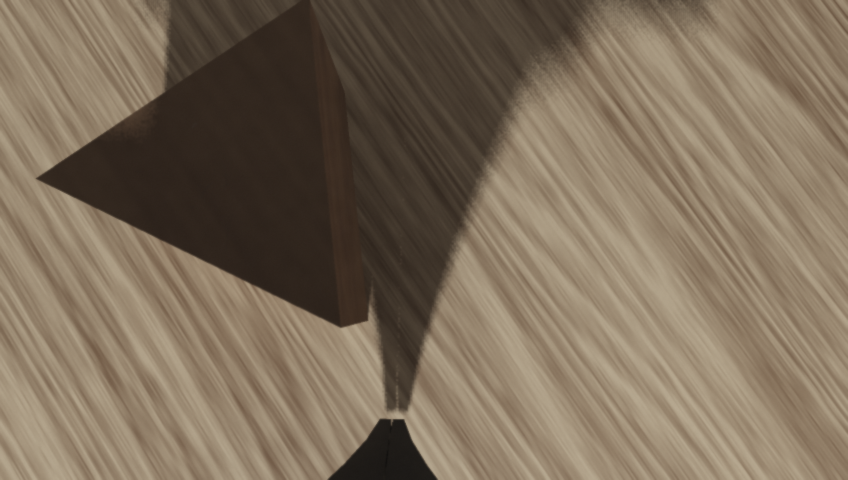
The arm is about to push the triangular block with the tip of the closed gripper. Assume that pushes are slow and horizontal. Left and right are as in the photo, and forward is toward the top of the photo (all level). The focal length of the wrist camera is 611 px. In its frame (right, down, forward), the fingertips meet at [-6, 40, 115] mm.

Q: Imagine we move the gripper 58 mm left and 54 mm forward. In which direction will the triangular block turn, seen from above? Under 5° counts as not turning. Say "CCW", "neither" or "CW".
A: CW

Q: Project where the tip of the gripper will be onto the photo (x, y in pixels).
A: [99, 172]

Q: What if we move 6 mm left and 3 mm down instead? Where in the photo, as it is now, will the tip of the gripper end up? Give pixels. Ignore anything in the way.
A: [359, 449]

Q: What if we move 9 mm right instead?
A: [439, 453]
